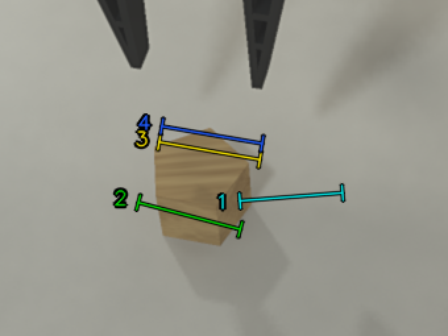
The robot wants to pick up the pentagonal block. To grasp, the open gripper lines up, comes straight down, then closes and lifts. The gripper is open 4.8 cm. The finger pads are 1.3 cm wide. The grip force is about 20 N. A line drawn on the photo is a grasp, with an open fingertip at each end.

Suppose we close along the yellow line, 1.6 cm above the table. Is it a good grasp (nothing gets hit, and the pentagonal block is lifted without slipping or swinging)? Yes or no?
No
